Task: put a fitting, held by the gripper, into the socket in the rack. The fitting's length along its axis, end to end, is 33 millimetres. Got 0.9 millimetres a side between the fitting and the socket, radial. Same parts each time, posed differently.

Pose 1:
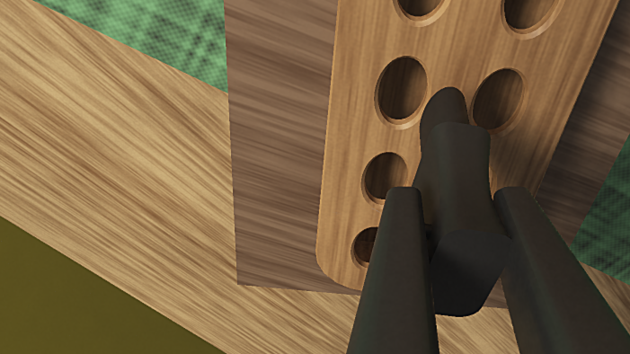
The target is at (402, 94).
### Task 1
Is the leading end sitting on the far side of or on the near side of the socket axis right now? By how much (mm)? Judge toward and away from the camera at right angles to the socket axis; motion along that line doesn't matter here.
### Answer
Near side, 1.6 mm
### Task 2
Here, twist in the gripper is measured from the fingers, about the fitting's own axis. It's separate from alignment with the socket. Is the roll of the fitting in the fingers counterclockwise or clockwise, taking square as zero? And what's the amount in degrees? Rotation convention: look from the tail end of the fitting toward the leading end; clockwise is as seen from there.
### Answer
Clockwise, 11°
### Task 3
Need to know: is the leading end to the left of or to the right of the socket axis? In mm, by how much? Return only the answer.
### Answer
Right, 6.7 mm
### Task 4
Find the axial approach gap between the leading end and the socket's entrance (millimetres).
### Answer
10.3 mm

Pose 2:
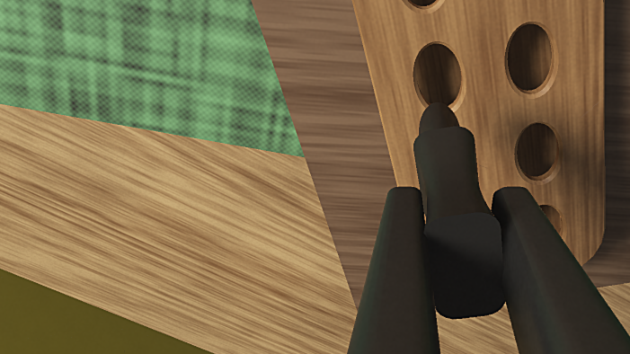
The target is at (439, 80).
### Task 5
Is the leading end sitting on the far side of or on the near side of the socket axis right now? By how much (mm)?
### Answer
Far side, 0.7 mm
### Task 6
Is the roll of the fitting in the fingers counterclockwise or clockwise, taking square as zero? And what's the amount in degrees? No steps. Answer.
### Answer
Counterclockwise, 10°
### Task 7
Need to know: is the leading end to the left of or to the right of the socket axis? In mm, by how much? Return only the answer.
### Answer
Left, 2.1 mm
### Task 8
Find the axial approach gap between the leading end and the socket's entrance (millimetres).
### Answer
19.9 mm

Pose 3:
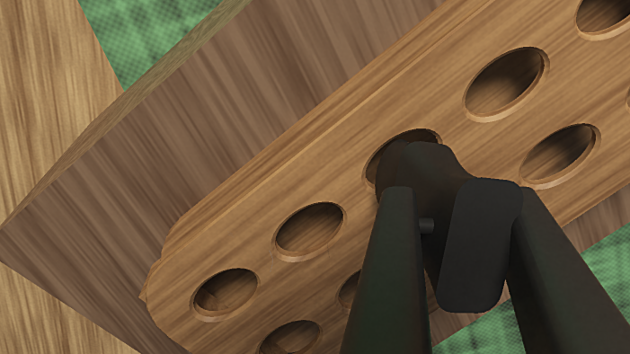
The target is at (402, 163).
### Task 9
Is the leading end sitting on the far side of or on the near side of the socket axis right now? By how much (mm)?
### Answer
Far side, 1.0 mm
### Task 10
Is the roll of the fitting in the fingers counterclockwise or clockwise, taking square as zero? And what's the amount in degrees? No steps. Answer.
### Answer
Clockwise, 10°
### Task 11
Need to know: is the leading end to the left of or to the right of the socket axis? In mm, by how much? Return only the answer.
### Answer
Left, 1.9 mm
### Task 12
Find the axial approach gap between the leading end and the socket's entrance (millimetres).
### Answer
1.9 mm
